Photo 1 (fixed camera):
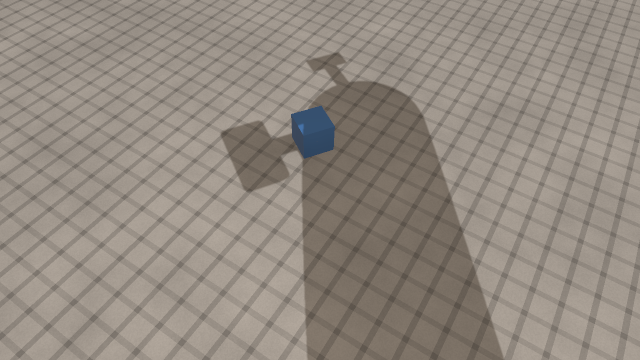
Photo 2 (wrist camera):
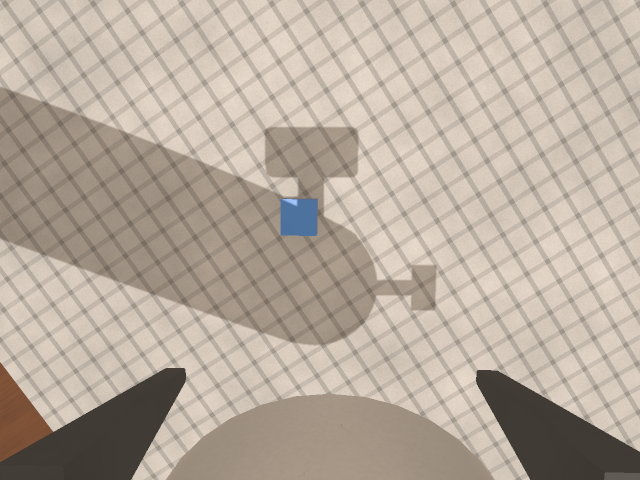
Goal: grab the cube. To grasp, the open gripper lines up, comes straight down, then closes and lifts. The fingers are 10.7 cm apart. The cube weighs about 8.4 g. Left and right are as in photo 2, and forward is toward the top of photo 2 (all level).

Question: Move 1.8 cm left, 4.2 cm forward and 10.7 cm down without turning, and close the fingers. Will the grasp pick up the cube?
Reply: Yes

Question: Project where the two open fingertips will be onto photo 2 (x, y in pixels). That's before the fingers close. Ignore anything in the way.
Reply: (213, 232) and (389, 232)

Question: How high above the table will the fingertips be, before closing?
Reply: 0.9 cm

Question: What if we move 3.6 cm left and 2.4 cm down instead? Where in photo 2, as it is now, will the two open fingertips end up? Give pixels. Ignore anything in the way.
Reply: (121, 349) and (372, 350)

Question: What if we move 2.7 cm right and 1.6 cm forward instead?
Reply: (257, 332) and (553, 334)

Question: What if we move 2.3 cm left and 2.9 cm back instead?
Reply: (129, 445) and (412, 448)

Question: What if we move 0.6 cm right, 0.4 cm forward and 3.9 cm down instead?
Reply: (227, 329) and (461, 330)

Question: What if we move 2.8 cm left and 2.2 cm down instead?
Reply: (137, 351) and (390, 352)

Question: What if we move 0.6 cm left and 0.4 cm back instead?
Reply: (169, 383) and (459, 385)
